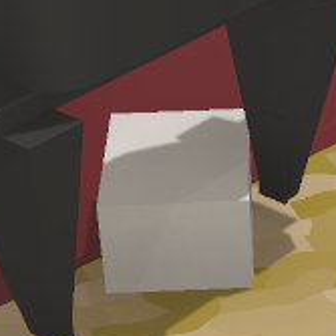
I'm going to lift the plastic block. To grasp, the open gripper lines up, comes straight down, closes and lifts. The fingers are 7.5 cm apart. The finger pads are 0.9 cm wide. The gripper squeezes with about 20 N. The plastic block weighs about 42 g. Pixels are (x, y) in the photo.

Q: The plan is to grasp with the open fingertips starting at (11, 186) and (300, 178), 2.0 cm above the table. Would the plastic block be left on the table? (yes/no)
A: no
